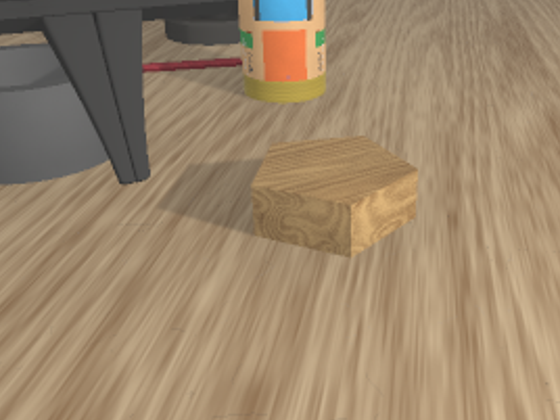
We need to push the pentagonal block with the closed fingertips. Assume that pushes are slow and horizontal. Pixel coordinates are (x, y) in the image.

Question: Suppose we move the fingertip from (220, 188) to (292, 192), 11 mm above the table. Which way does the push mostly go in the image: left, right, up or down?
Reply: right

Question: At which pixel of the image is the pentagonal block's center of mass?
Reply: (331, 190)

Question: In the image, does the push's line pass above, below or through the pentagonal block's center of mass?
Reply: Through it

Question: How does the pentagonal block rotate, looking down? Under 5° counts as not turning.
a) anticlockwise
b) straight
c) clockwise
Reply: b
